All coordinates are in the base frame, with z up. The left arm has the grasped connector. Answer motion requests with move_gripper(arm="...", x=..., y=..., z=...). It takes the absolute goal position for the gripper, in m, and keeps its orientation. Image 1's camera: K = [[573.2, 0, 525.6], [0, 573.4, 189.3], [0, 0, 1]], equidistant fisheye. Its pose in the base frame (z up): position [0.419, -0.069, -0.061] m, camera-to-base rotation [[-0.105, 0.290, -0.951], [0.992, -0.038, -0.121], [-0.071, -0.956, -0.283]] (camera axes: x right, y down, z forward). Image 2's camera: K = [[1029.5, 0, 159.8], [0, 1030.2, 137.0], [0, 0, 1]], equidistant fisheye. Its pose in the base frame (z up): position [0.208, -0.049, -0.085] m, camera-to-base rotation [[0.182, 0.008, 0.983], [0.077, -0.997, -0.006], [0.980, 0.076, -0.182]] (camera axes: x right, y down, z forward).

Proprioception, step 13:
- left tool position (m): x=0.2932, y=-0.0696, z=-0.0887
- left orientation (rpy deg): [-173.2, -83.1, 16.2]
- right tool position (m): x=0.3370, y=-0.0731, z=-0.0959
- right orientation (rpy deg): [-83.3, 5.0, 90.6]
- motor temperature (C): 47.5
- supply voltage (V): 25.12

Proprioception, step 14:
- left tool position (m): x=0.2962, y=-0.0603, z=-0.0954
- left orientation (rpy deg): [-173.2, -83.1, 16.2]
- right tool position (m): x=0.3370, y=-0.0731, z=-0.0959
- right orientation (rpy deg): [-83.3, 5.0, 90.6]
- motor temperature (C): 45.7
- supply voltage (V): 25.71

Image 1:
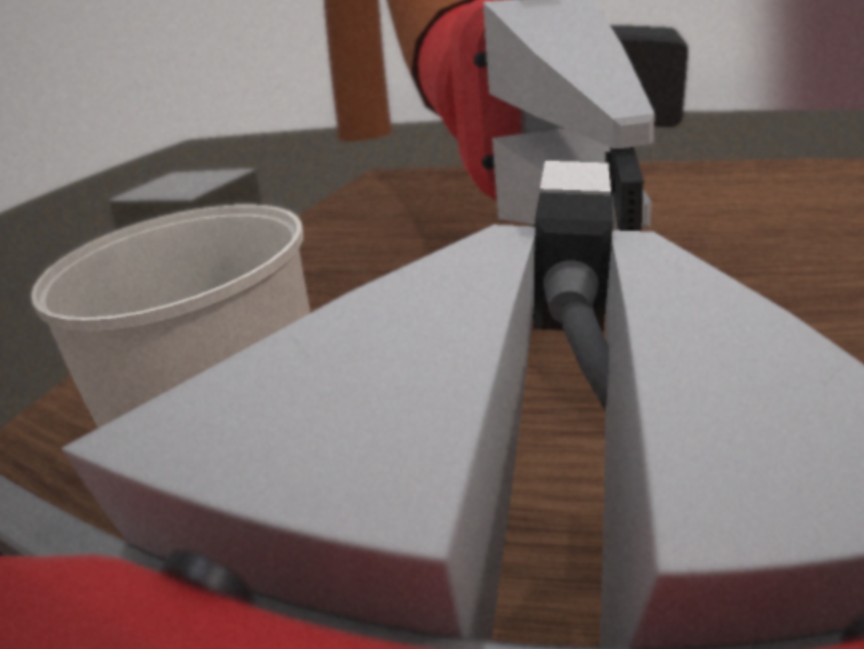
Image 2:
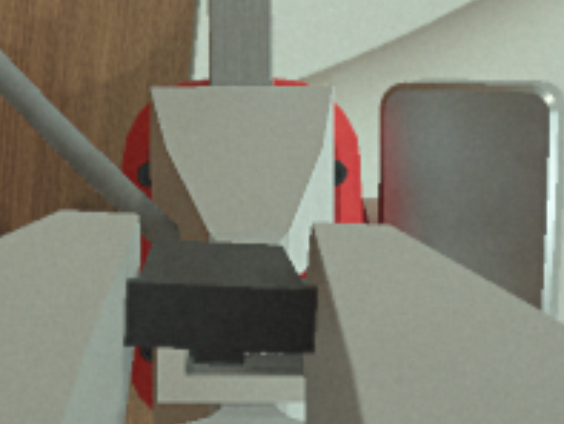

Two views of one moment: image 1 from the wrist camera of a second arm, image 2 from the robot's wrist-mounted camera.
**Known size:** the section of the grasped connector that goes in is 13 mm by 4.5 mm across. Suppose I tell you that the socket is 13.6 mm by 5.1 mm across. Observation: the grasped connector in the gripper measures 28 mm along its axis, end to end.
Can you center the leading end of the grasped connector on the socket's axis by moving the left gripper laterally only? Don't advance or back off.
move_gripper(arm="left", x=0.2967, y=-0.0712, z=-0.0915)
